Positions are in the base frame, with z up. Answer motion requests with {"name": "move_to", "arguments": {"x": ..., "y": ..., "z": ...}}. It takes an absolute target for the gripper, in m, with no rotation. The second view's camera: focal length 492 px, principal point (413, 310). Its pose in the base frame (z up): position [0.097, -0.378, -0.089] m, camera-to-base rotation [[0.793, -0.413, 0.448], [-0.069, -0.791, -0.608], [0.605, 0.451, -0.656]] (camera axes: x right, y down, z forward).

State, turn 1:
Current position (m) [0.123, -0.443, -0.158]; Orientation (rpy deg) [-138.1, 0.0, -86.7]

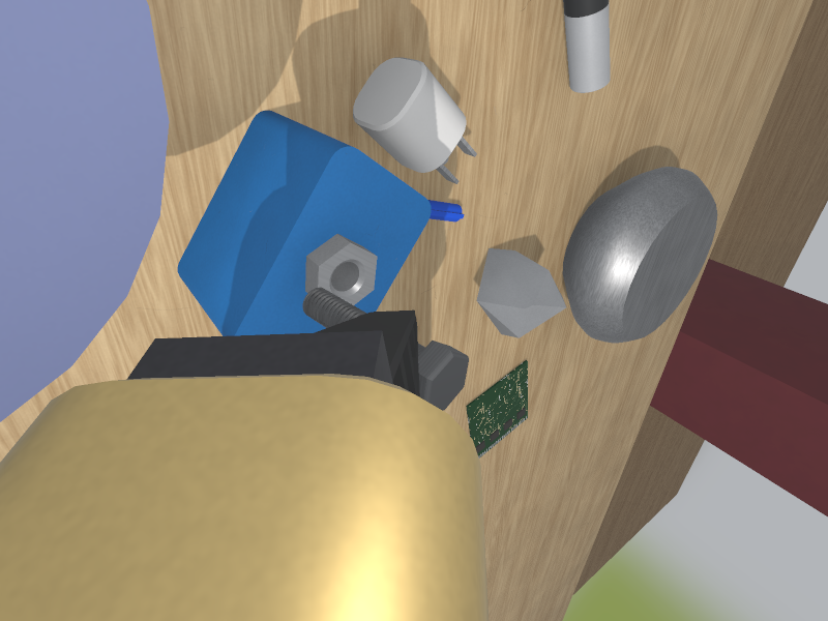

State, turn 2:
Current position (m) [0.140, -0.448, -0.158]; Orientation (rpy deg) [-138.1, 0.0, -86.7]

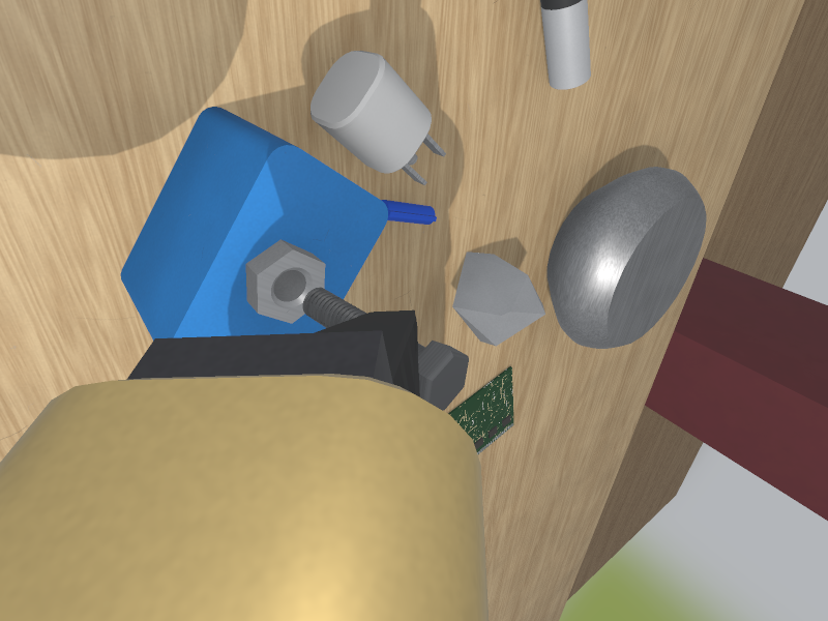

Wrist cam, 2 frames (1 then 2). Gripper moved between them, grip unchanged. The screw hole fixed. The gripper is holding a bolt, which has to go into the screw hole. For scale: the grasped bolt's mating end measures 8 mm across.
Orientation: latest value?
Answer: [-138.1, 0.0, -86.7]
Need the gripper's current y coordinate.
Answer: -0.448 m
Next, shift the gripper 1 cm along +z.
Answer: {"name": "move_to", "arguments": {"x": 0.140, "y": -0.448, "z": -0.148}}
